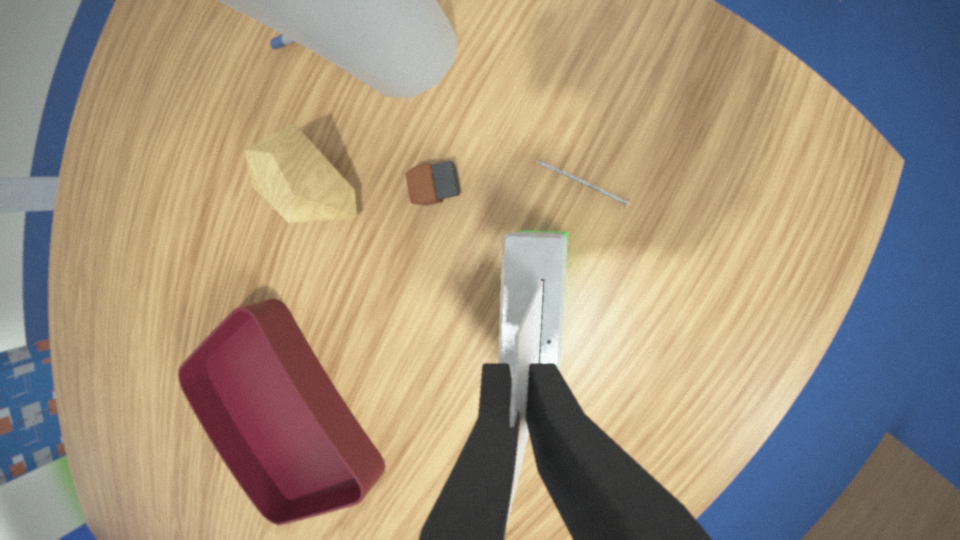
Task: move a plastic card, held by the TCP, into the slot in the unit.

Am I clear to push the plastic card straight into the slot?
Yes. It's lined up and straight, so slide it straight in.
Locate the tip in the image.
[538, 343]
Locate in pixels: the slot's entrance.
[539, 341]
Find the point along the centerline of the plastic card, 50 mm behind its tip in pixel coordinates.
[526, 388]
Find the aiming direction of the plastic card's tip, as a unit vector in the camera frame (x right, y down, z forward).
[0.22, -0.12, 0.97]
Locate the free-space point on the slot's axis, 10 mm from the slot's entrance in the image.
[537, 348]
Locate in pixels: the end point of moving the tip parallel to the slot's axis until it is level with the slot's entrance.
[539, 341]
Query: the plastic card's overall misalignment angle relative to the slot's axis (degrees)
0.0°
